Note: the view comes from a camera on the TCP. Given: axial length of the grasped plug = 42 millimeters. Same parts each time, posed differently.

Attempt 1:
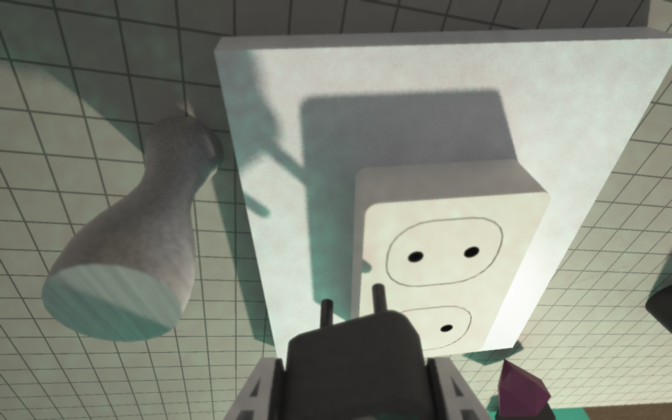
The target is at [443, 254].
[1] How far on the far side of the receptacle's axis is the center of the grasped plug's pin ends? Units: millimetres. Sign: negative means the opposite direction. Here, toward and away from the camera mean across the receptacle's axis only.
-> 3.1

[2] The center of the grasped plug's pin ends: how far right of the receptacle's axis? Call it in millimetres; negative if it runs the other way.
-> -32.9

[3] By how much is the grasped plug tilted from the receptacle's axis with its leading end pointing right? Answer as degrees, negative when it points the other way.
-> 6.8

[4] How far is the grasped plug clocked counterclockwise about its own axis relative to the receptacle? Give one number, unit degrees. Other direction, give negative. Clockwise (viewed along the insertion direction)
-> 26.7

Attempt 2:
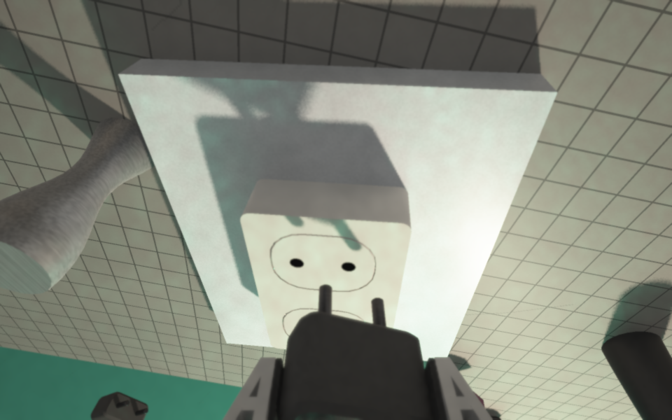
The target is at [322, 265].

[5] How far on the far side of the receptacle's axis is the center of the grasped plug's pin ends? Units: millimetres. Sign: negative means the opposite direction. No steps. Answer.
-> -1.3

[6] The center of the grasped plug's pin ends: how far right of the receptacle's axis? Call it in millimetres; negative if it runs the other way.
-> 11.5

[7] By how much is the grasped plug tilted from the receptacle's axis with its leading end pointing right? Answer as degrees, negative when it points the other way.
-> -5.4

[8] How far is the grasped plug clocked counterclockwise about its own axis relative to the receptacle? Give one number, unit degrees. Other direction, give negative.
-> -22.5

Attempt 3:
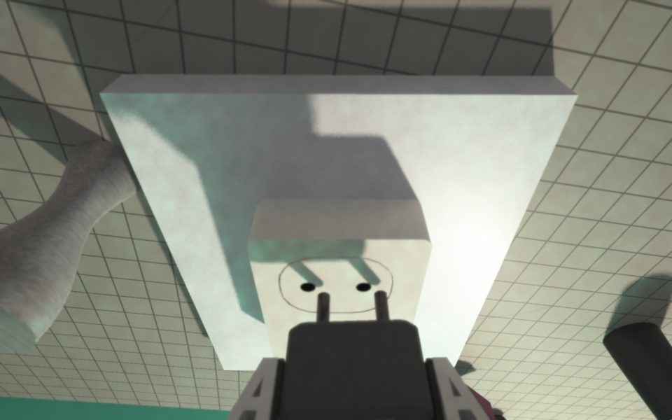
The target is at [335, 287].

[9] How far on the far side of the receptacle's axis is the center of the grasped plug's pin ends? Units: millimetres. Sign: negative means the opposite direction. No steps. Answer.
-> 0.7

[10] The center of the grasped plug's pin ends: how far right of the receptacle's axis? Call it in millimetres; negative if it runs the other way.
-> 5.5

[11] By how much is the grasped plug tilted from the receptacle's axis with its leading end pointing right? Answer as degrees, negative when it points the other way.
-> 0.0

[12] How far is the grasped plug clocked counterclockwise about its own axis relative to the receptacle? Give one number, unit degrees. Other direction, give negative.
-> 2.8

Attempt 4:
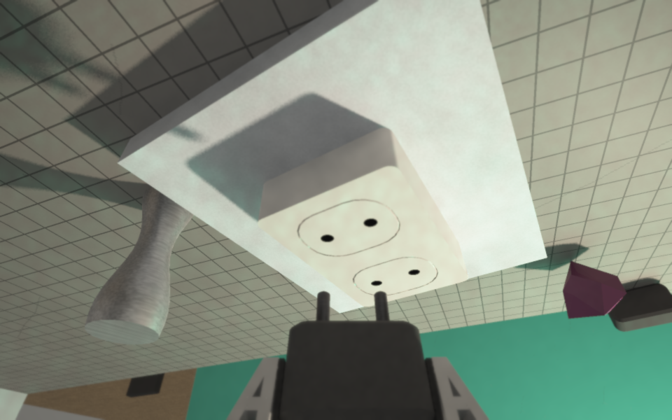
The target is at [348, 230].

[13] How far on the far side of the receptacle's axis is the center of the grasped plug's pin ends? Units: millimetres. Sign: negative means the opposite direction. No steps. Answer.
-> 0.4

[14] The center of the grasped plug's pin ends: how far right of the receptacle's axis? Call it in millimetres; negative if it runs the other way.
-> 0.2

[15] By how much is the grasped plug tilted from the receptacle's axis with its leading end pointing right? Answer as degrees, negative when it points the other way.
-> 0.7

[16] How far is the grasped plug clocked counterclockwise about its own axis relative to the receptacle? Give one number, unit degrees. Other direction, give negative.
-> -30.9
